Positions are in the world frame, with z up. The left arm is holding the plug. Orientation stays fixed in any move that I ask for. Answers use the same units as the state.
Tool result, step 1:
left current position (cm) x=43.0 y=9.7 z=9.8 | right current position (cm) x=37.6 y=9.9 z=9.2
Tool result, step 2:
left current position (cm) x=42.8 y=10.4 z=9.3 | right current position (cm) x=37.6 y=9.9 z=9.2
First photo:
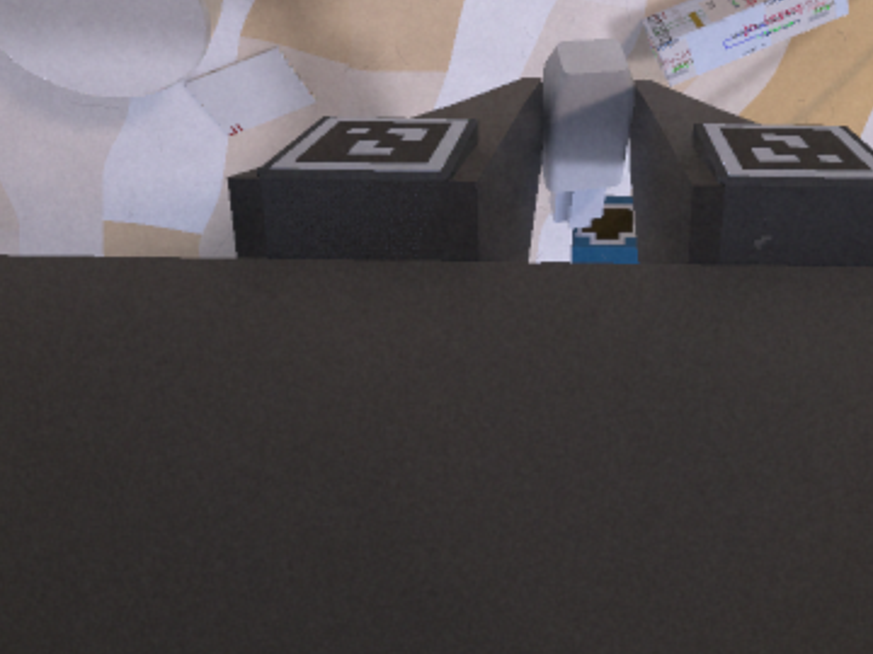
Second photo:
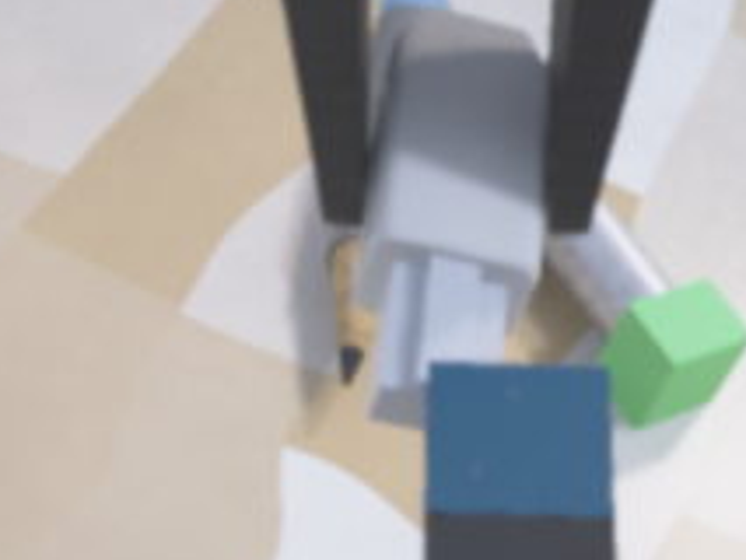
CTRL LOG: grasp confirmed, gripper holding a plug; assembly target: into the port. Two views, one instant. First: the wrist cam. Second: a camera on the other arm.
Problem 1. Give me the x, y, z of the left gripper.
x=42.8 y=10.4 z=9.3
